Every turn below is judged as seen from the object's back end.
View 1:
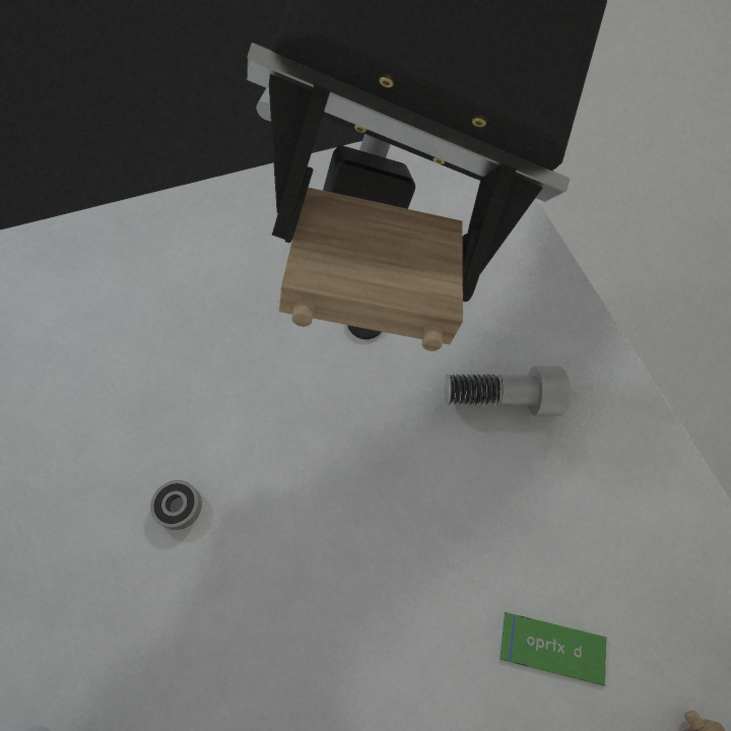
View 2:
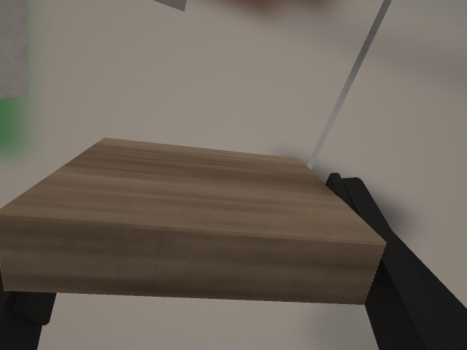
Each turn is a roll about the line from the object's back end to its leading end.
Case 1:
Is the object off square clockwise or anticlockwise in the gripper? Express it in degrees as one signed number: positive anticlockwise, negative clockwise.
-10

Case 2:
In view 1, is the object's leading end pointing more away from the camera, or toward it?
toward
